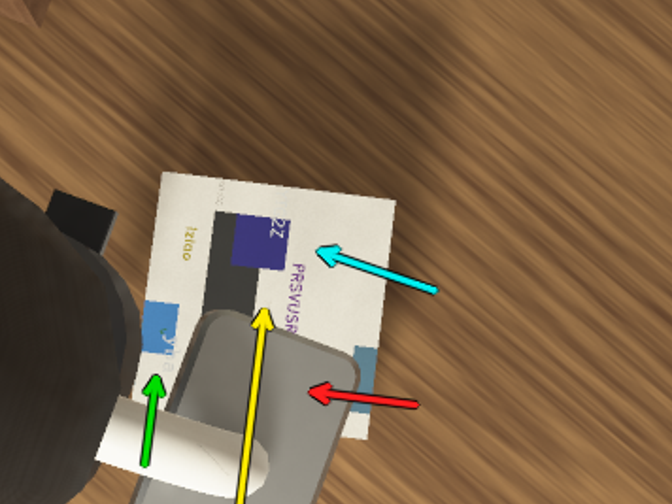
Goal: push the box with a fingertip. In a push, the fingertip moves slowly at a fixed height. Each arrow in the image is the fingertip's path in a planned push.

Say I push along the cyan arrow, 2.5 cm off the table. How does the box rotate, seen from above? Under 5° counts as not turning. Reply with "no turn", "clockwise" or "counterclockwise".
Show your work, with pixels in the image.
The push goes from (434, 290) to (320, 251).
In the image, it goes mostly left.
The center of mass is at (266, 309).
The push's line passes above the center of mass.
Pushing left, above the center of mass, turns it counterclockwise.
Answer: counterclockwise
